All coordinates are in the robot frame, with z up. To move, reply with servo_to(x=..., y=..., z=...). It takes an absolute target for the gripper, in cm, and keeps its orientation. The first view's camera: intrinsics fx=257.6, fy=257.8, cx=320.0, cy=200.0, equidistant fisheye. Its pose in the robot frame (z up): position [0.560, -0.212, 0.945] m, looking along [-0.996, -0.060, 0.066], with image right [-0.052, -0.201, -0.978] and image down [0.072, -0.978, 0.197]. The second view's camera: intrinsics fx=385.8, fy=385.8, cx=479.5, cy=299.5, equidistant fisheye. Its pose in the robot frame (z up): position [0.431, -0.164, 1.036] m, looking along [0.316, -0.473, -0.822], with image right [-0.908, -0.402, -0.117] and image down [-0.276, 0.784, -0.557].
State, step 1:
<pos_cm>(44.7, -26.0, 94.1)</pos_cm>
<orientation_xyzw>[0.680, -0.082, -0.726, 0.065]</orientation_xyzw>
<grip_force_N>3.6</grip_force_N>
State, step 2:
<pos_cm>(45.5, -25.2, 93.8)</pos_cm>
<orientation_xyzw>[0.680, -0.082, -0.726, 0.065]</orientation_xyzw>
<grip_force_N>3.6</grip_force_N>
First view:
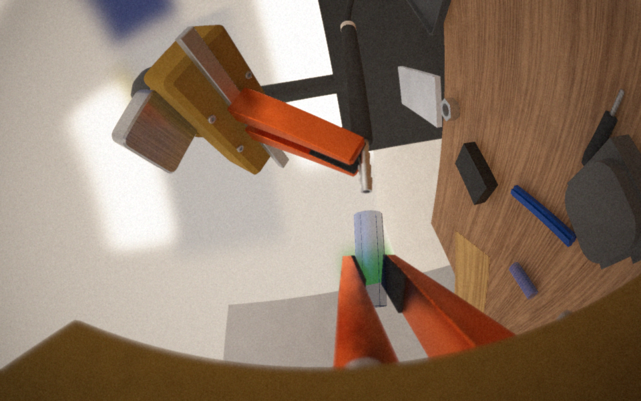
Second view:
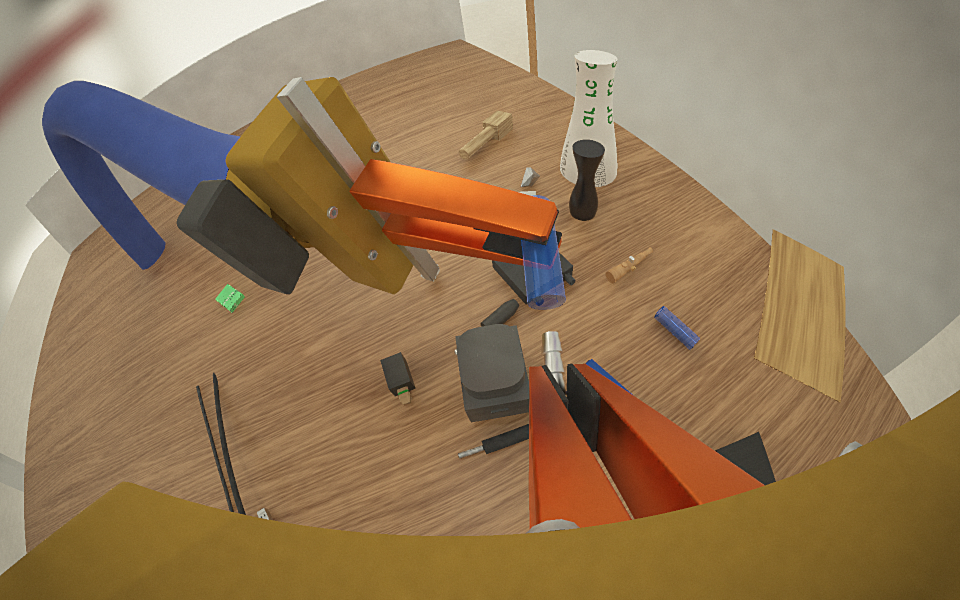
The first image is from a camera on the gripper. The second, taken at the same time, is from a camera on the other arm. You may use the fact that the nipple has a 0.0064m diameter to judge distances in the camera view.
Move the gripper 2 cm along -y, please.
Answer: servo_to(x=45.5, y=-27.2, z=93.8)
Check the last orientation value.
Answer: [0.680, -0.082, -0.726, 0.065]
